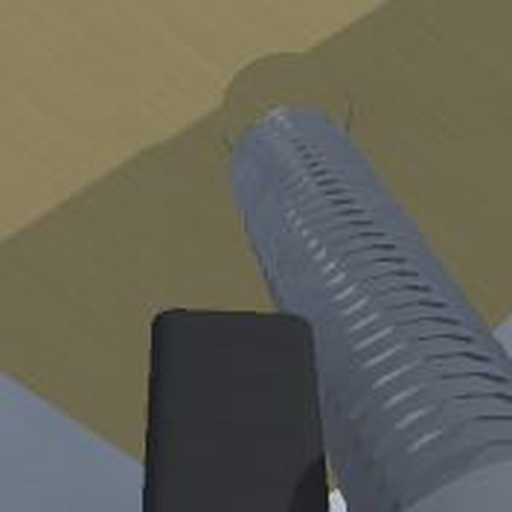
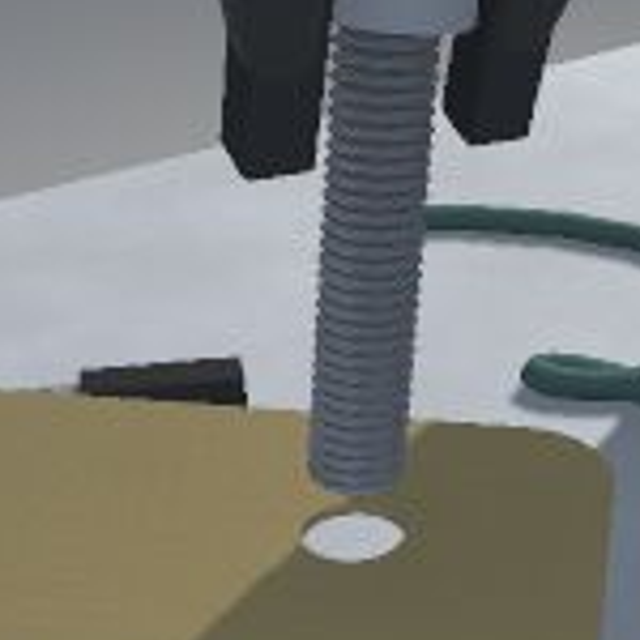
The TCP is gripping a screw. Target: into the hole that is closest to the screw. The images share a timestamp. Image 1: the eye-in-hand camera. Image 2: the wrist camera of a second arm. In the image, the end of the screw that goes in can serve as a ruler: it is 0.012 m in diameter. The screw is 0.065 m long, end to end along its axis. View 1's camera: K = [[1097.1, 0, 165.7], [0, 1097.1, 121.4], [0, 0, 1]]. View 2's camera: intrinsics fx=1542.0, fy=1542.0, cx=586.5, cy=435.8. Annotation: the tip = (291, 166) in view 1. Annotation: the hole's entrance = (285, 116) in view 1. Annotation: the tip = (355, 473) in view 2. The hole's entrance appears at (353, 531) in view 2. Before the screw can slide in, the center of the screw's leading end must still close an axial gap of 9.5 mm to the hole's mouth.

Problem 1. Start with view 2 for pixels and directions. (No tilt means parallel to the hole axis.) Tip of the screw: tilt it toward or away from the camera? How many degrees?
Away, 2°
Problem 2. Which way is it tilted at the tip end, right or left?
left
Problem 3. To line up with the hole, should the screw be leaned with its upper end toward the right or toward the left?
Its upper end should be leaned toward the left.
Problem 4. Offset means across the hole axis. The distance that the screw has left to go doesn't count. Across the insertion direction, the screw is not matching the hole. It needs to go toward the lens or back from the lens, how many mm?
Back from the lens, 1.7 mm.
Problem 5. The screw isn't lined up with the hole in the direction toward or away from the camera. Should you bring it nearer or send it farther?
Farther
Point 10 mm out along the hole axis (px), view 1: (294, 150)
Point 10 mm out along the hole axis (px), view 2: (350, 463)
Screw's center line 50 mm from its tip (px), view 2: (384, 70)
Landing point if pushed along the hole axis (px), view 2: (358, 538)
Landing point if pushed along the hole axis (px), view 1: (282, 133)
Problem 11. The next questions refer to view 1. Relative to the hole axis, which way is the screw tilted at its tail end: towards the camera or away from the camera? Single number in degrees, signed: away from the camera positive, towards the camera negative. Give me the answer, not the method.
2
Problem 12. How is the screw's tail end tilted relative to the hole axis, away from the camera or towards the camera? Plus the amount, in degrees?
Away, 2°
